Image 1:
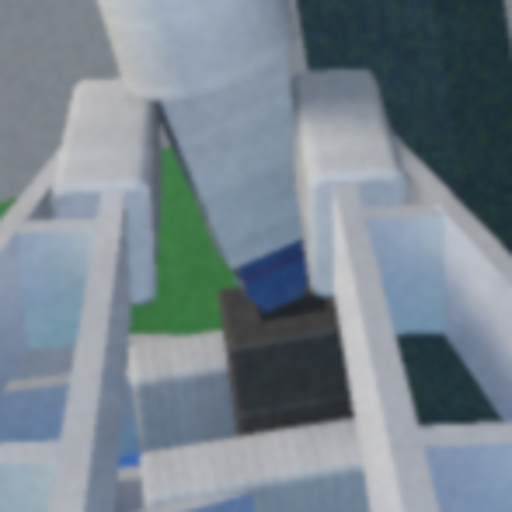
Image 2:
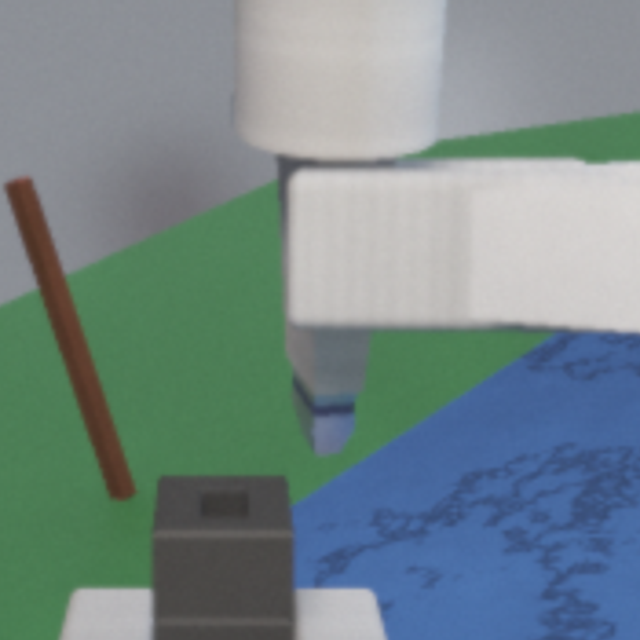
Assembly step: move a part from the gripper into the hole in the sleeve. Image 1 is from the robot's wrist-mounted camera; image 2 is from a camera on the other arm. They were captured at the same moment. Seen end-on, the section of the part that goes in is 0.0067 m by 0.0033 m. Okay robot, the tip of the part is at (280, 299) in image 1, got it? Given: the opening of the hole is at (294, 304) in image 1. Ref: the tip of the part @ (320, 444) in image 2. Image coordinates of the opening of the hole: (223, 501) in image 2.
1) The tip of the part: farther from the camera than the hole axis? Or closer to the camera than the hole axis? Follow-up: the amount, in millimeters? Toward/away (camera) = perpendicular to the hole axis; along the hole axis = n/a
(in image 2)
Closer, 1.9 mm
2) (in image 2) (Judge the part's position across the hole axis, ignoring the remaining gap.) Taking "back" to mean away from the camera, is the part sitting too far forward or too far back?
too far forward
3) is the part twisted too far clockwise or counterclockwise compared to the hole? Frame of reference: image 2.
counterclockwise
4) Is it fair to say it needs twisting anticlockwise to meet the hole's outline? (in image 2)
No
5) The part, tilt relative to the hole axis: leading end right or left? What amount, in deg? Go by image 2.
Left, 1 degree
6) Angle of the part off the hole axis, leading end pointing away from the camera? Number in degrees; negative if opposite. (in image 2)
8
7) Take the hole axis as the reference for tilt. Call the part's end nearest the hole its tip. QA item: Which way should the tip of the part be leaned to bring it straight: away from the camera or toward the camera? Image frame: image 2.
The tip should be leaned 8° toward the camera.
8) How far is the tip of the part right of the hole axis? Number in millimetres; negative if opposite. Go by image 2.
8.0
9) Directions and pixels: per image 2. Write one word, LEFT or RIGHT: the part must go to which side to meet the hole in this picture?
LEFT
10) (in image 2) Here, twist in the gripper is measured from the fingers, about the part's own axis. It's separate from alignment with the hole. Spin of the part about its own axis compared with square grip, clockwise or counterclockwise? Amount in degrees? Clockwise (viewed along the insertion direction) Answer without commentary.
Counterclockwise, 19 degrees
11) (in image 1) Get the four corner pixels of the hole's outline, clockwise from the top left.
(258, 301), (324, 289), (331, 307), (264, 319)
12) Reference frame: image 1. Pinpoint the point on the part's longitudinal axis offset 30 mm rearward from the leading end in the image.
(198, 16)
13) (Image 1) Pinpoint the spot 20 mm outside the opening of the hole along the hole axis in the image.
(272, 124)
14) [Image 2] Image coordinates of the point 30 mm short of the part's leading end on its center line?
(335, 76)
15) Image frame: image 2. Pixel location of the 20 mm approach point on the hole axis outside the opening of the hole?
(223, 266)
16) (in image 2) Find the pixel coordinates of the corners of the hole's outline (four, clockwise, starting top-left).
(202, 487), (243, 487), (244, 515), (201, 515)
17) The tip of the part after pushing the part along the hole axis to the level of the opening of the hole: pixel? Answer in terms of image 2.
(319, 510)
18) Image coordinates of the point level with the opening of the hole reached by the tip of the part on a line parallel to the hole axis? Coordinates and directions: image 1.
(286, 351)
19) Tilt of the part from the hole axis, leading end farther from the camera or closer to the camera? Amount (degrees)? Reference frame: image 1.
Farther, 1 degree
